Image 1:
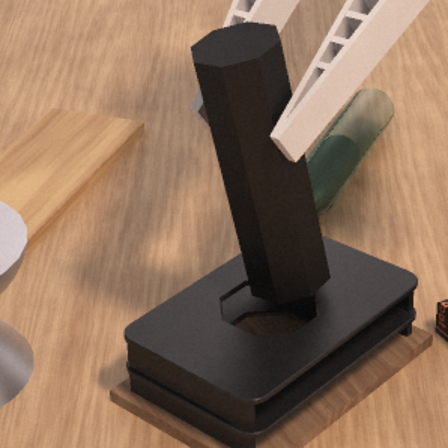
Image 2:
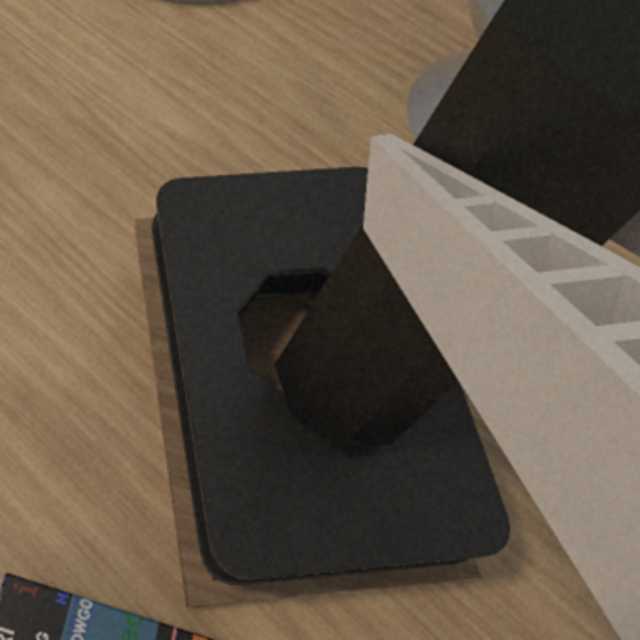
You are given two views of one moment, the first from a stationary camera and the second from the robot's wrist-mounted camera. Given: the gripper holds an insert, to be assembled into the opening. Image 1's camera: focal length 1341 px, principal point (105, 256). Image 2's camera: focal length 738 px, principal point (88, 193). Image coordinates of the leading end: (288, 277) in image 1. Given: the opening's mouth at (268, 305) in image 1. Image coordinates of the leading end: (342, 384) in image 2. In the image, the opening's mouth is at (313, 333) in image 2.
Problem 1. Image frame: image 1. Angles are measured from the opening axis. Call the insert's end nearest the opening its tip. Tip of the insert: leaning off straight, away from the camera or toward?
Away
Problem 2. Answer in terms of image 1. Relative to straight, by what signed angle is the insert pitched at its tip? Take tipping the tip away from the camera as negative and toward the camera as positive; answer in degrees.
-2°
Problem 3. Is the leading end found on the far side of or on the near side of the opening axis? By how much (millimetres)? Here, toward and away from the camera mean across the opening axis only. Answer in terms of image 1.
far side, 11.7 mm
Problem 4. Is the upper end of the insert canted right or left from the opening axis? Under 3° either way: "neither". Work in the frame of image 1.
left
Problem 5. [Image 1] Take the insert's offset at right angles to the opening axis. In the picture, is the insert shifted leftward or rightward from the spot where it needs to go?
It's shifted rightward.
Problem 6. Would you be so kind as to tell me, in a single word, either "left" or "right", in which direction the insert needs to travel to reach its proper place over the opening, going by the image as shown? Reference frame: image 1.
left
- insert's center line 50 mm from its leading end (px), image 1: (261, 159)
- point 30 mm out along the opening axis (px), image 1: (267, 233)
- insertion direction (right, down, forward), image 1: [0.08, 0.84, 0.53]
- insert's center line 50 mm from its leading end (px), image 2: (452, 248)
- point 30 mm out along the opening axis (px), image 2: (354, 277)
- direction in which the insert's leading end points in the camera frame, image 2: [-0.11, 0.65, 0.75]
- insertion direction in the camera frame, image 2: [-0.01, 0.53, 0.85]
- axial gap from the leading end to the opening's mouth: 4.1 mm
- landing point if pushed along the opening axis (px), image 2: (336, 389)
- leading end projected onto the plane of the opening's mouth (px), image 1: (288, 287)
